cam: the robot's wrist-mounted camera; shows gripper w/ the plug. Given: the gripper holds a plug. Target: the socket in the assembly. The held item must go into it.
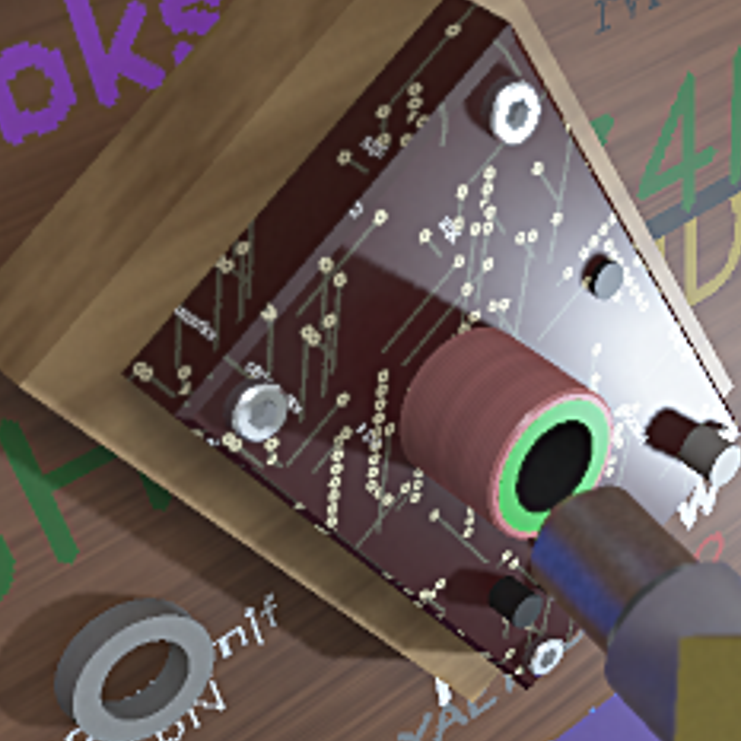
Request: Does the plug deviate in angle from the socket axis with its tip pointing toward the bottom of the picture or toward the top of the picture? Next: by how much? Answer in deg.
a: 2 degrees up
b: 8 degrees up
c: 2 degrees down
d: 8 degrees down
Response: b
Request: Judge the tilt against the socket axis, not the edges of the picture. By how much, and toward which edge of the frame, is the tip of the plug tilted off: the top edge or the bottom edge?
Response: 8° toward the top edge
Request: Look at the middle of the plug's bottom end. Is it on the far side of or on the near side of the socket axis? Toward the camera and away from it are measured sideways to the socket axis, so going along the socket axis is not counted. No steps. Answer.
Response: near side
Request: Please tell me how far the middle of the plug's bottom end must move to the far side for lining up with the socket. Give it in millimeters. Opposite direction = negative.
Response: 28.6
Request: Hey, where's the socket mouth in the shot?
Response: (555, 467)
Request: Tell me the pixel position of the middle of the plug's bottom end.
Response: (572, 526)
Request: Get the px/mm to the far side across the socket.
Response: 5.4
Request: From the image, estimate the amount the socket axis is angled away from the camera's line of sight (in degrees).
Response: 55 degrees
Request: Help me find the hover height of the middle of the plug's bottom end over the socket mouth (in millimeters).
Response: 25.0 mm
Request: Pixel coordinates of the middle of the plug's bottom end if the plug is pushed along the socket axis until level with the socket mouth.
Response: (385, 390)
